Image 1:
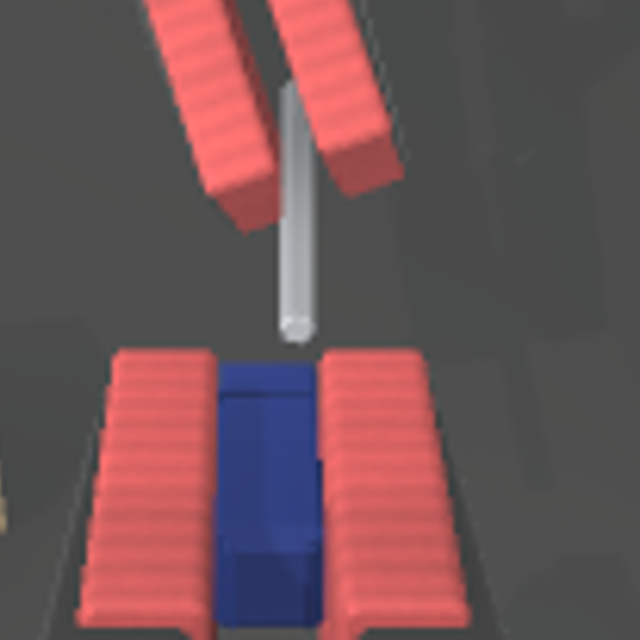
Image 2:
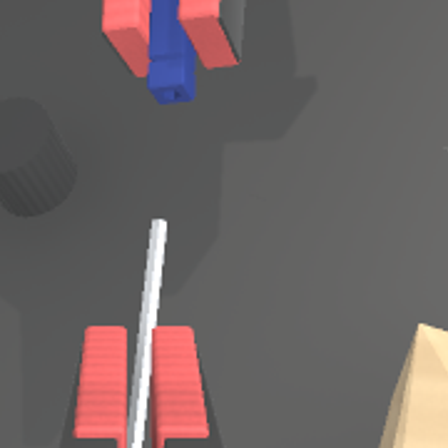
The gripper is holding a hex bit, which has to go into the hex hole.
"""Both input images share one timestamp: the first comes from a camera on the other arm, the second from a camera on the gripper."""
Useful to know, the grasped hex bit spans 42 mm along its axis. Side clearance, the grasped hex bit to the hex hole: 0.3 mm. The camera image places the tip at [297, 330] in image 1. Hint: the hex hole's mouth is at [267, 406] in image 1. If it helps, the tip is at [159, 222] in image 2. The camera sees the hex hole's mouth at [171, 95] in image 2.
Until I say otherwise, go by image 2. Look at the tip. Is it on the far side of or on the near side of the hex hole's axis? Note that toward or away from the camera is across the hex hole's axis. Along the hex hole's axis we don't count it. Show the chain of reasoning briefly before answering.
Image 2: tip at [159, 222], hex hole at [171, 95]
Image 1: tip at [297, 330], hex hole at [267, 406]
Let g be the gap along the axis, d the offset away from image 2's camera, and s the offset to the right in image 2
s ≈ -1.2 mm
In image 2 it looks 21.8 mm out along the axis: 0.9 g + 0.43 d = 21.8
In image 1 it looks 6.2 mm out along the axis: 0.46 g - 0.85 d - 0.26 s = 6.2
Solving: g = 21.9 mm, d = 4.9 mm
Answer: Far side
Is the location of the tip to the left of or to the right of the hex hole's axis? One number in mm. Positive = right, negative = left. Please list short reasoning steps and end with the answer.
Tip at [159, 222], hex hole at [171, 95]
Gap along the axis ≈ 21.8 mm
Pushed straight in, it lands at [163, 107]
Its miss has a component of 6.7 px left
Scale that way ≈ 5.57 px/mm
Offset = 6.7 / 5.57 = 1.2 mm
Answer: -1.2
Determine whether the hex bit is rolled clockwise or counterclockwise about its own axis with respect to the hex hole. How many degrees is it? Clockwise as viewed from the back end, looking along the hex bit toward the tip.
Hard to tell from this view: probably between 38 deg clockwise and 1 deg counterclockwise. A closer look or another angle would help.
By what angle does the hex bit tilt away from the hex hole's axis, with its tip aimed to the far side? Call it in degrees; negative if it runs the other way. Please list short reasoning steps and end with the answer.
If it were straight, the hex bit would be seen about 73° from end-on
It's seen about 65° from end-on
Its back end leans 73 - 65 = 8° to the near side, so its tip points to the far side
Answer: +8
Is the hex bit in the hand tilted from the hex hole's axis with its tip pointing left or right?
Right
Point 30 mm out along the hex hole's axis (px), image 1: [264, 243]
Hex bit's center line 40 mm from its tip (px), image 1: [298, 101]
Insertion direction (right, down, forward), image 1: [0.00, 0.42, -0.91]
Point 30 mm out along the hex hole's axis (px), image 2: [165, 260]
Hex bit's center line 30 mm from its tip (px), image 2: [140, 385]
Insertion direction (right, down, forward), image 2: [0.04, -0.98, 0.17]
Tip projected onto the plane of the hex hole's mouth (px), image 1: [303, 458]
